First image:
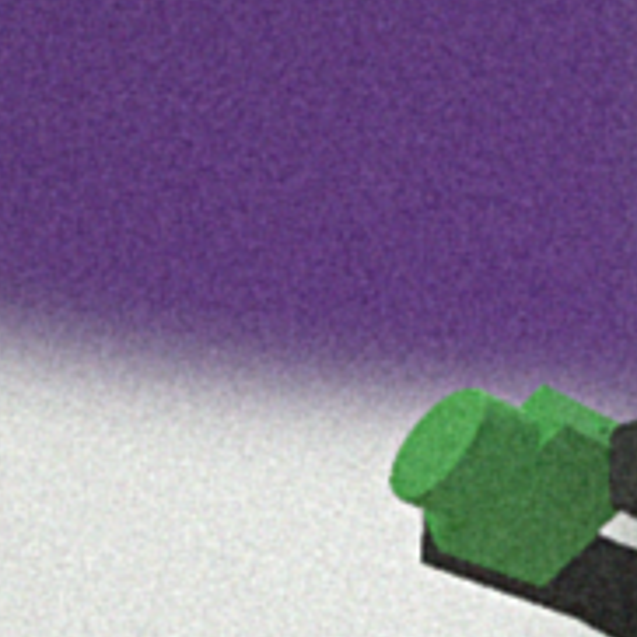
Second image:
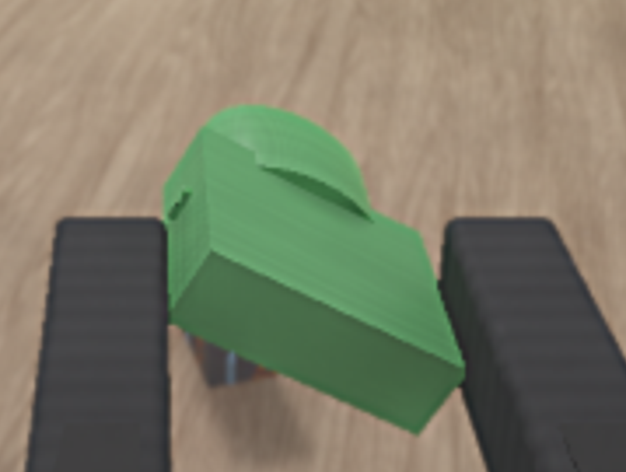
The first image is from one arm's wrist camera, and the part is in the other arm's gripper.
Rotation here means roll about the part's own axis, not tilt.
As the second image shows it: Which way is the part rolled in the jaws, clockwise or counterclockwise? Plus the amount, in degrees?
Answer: Clockwise, 29°
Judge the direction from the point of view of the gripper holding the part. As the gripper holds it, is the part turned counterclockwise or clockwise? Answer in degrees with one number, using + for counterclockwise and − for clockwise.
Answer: -29
